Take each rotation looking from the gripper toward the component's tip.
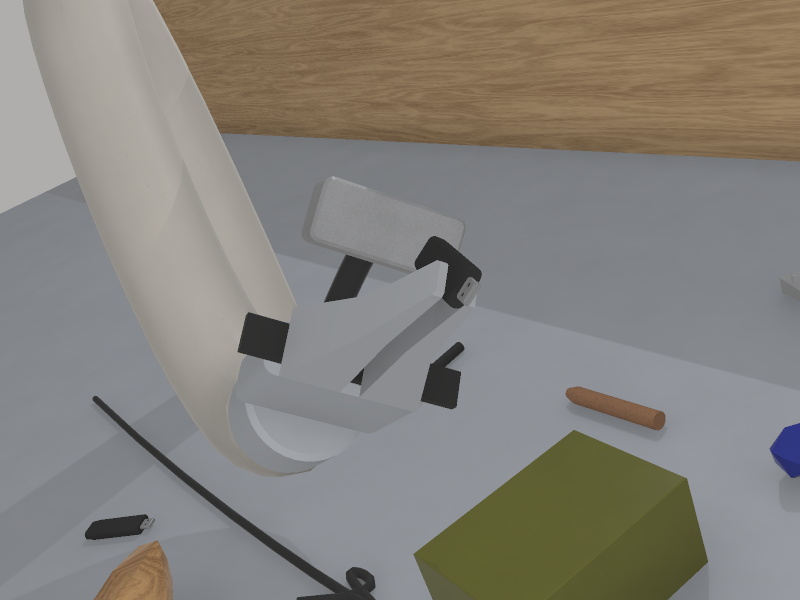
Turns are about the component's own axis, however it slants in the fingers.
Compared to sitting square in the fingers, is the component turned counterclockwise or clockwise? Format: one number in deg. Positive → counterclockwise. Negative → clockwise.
12.2

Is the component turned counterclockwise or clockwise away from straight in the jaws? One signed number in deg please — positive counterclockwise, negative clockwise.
12.2
